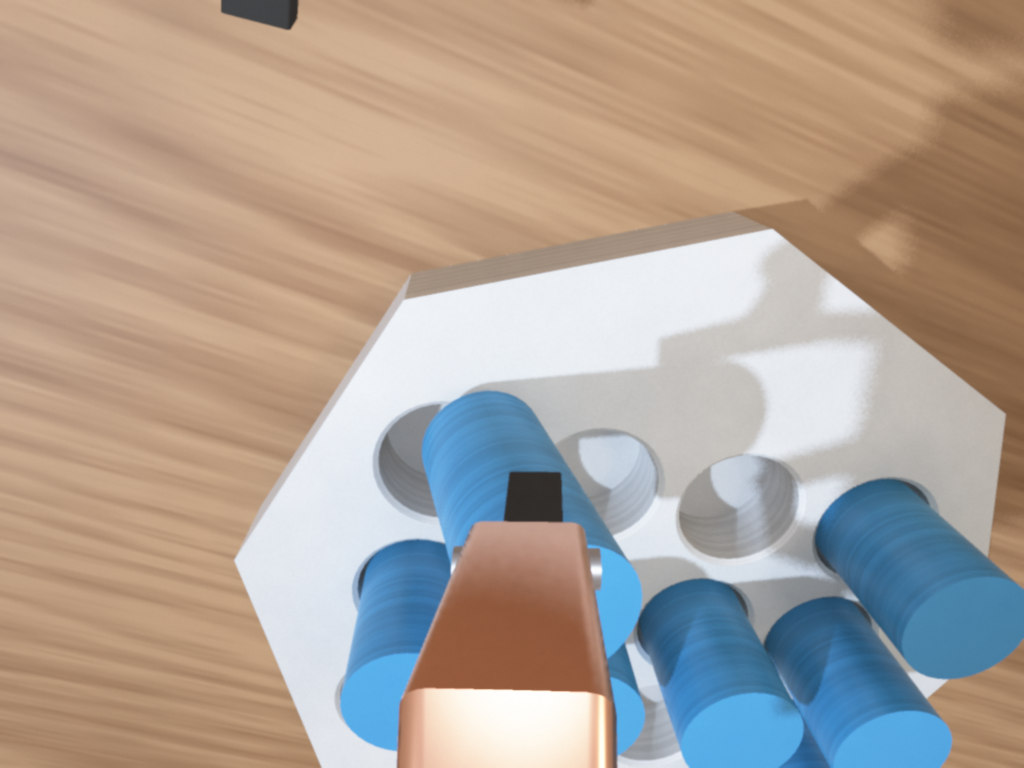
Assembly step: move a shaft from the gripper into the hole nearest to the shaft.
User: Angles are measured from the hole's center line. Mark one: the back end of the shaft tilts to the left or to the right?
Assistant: right
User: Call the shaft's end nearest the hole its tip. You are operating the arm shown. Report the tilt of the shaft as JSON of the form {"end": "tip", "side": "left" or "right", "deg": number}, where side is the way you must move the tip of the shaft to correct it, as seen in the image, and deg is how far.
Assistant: {"end": "tip", "side": "right", "deg": 11}
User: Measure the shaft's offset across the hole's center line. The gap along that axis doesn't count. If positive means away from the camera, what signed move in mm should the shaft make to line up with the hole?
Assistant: +7.8 mm
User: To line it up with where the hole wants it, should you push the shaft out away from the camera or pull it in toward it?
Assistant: Push out
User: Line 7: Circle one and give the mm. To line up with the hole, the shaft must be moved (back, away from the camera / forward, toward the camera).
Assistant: Back, away from the camera, 7.8 mm
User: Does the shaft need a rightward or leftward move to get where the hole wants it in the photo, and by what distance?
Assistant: Leftward, 10.0 mm
